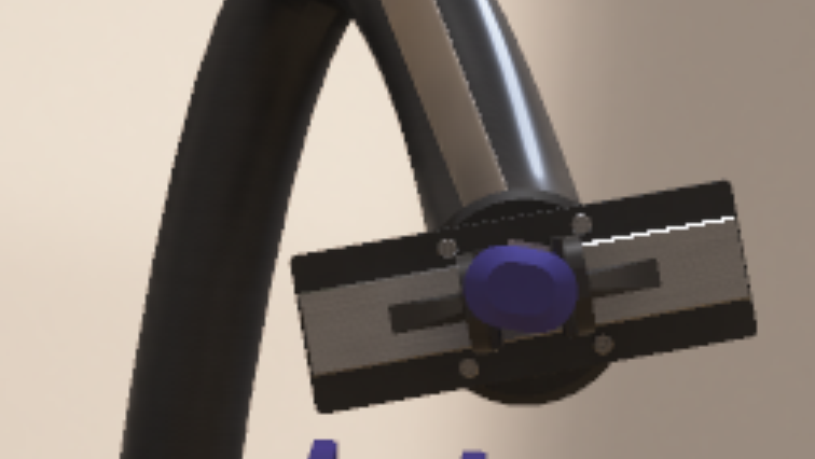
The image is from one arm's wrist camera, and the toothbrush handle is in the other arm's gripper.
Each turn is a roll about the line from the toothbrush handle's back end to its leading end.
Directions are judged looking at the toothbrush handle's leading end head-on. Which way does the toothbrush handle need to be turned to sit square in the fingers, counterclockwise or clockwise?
counterclockwise
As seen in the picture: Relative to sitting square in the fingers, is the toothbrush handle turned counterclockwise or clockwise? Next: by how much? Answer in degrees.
clockwise, 20 degrees
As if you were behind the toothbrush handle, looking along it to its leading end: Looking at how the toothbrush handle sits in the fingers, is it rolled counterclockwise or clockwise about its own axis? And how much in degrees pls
counterclockwise, 20 degrees
